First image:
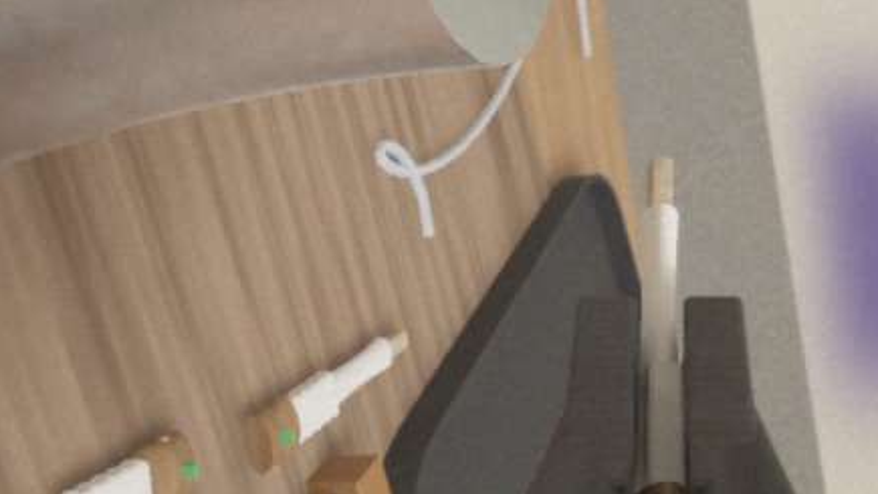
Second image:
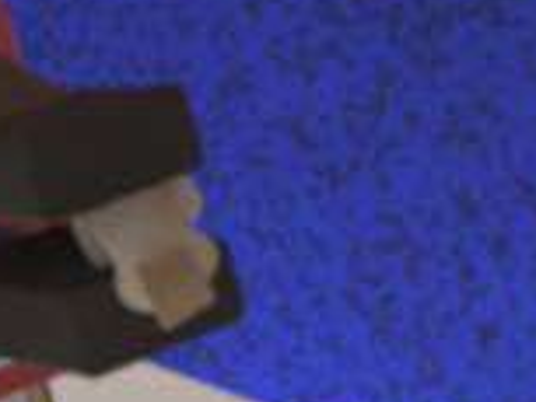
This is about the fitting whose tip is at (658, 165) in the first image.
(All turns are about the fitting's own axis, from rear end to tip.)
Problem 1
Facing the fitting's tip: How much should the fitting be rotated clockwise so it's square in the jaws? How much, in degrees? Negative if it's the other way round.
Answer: 14.0
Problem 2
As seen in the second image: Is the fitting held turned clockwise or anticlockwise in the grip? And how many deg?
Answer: Anticlockwise, 14.0 degrees
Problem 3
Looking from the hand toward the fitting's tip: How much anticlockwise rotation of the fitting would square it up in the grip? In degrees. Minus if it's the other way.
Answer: 14.0
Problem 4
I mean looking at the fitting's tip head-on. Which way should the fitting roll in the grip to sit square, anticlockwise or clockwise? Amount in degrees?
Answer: Clockwise, 14.0 degrees
